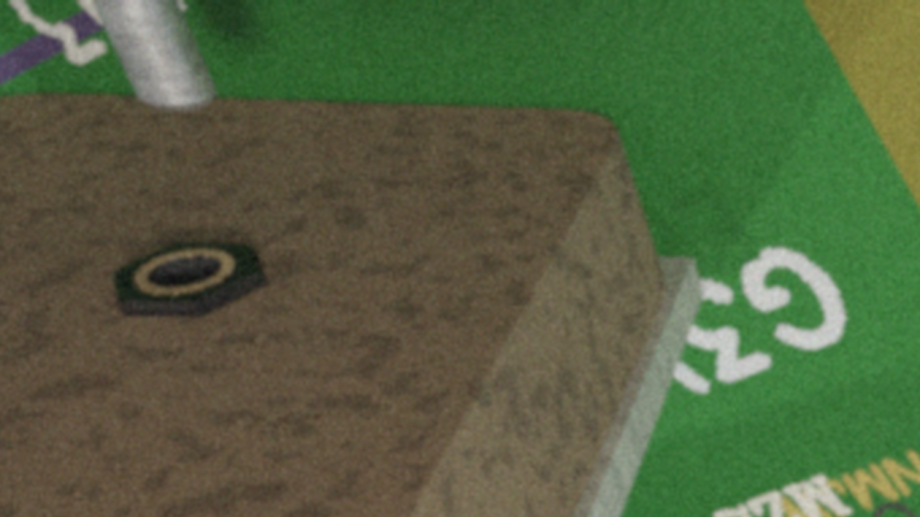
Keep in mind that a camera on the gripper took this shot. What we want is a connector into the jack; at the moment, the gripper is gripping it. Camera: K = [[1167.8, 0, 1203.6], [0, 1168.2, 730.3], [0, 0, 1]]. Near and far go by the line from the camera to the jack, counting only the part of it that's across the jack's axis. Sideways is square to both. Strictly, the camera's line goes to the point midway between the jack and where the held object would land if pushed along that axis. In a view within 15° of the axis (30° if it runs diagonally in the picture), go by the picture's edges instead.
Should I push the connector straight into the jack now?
Not yet. Swing the connector's back end 6° left, pivoting on its tip. Move the connector 7 mm left and 1 mm closer to the camera. Then slide it straight in.
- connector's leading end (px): [182, 103]
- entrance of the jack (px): [185, 271]
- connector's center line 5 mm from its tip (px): [152, 38]
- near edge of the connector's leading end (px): [187, 111]
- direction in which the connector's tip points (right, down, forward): [-0.13, 0.69, 0.72]
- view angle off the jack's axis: 66°
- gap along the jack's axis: 13 mm
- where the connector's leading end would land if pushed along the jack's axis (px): [264, 244]
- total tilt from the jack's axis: 6°
